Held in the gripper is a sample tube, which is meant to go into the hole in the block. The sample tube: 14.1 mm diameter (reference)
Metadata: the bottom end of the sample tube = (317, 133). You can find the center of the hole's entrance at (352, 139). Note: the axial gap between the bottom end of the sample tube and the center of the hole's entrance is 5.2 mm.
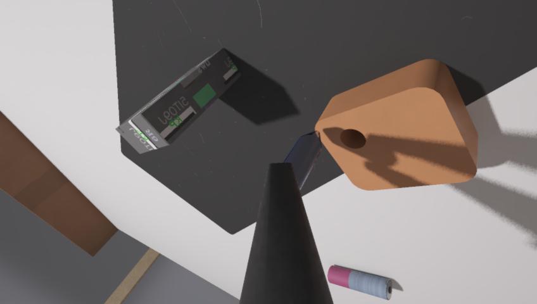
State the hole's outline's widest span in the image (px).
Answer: 27 px
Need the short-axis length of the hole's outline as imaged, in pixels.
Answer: 19 px
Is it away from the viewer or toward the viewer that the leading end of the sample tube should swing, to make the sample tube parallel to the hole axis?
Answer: Toward
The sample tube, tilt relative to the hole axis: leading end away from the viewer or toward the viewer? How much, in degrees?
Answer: Away, 8°
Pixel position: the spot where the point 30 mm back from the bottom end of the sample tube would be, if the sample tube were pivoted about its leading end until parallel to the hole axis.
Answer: (296, 169)
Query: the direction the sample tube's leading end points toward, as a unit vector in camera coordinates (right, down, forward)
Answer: [0.44, -0.59, 0.68]
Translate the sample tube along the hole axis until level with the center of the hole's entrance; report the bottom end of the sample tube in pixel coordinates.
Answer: (320, 127)
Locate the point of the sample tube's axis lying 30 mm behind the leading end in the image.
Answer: (297, 164)
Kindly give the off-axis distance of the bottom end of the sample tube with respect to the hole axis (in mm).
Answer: 19.7 mm
